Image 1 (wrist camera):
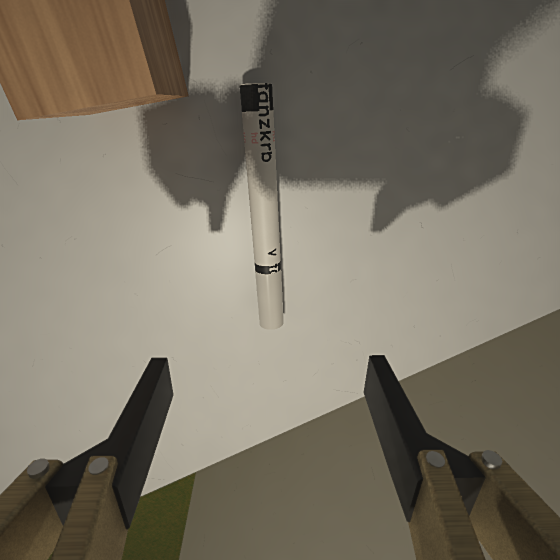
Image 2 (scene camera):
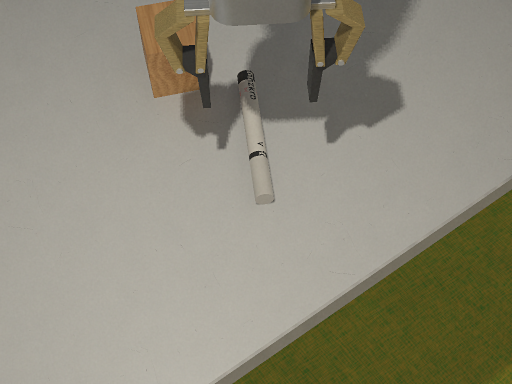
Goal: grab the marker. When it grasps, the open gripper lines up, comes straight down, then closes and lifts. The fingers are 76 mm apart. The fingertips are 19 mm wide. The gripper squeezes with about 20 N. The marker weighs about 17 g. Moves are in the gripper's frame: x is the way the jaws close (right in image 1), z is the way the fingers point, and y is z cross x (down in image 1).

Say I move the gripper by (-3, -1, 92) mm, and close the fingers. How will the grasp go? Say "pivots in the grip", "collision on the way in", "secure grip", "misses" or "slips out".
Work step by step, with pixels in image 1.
Open fingertips: (201, 271) and (324, 270)
Their height above the table: 8 mm
Way in: clear.
The fingers overlap it by 8 mm from their tips.
Width at the pads: 16 mm
Once gripped, the pads press on it about 5° from head-on.
Weight: about 17 g
Center of mass: (264, 222), 31 mm horizontally from the middle of where it's gripped
The pads can hold that.
Answer: secure grip

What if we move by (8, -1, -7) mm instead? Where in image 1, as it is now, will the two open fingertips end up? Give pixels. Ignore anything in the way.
(187, 386) and (391, 384)

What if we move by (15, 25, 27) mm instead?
(222, 377) and (377, 375)

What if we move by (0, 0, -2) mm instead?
(167, 381) and (366, 378)

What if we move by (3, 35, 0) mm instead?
(187, 440) and (362, 437)

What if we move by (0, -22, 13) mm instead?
(171, 310) and (364, 309)

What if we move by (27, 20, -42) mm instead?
(235, 521) and (477, 516)

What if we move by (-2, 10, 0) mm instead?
(169, 395) and (359, 393)
